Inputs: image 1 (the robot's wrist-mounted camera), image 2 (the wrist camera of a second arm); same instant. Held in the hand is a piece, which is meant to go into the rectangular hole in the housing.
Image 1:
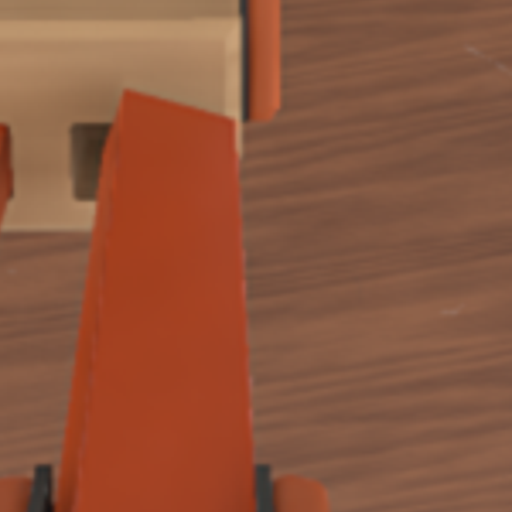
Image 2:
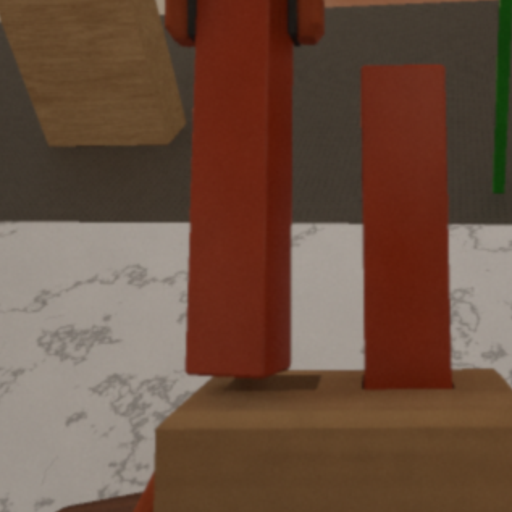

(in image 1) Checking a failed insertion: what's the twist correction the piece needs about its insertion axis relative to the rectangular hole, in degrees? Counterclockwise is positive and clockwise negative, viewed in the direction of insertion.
18°
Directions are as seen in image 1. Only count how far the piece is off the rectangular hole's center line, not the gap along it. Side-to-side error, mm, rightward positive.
4 mm
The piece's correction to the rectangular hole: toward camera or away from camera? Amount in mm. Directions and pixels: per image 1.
Away from camera, 5 mm.
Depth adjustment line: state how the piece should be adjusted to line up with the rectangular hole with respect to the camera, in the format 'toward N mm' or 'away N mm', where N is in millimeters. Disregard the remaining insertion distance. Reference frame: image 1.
away 5 mm
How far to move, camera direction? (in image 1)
5 mm away from the camera.
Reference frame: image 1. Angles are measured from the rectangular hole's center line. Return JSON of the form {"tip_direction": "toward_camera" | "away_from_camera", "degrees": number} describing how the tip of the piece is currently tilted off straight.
{"tip_direction": "toward_camera", "degrees": 4}
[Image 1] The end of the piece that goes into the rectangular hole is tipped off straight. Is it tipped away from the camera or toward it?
toward
